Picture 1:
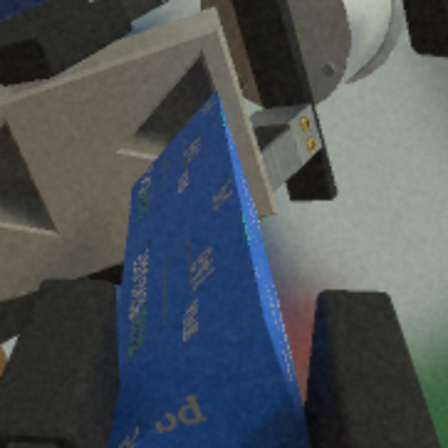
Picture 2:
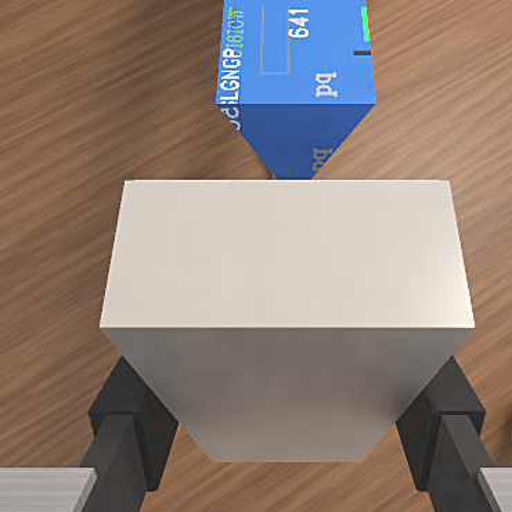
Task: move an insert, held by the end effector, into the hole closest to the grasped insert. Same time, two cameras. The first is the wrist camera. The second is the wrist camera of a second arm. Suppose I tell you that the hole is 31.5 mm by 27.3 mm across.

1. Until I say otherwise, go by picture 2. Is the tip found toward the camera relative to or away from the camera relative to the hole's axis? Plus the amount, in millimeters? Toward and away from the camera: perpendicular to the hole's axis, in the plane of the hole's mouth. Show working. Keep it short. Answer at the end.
Picture 2: tip at [295, 140], hole at [311, 236]
Picture 1: tip at [201, 163], hole at [187, 127]
Let g be the gap along the axis, d the offset away from picture 2's camera, and s the offset to the right in picture 2
s ≈ -2.9 mm
In picture 2 it looks 19.4 mm out along the axis: 0.8 g - 0.6 d - 0.01 s = 19.4
In picture 1 it looks 3.0 mm across the axis (right is positive): -0.97 d - 0.23 s = 3.0
Solving: g = 22.4 mm, d = -2.4 mm
Answer: toward, 2.4 mm

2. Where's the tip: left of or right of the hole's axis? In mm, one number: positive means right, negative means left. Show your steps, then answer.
Tip at [295, 140], hole at [311, 236]
Gap along the axis ≈ 22.4 mm
Pushed straight in, it lands at [296, 228]
Its miss has a component of 15.1 px left
Scale that way ≈ 5.22 px/mm
Offset = 15.1 / 5.22 = 2.9 mm
Answer: -2.9
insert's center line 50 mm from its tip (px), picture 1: [210, 247]
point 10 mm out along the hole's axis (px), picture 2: [310, 195]
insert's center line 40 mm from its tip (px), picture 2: [294, 17]
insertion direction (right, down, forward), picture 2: [0.00, 0.92, -0.39]
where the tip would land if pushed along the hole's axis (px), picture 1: [199, 135]
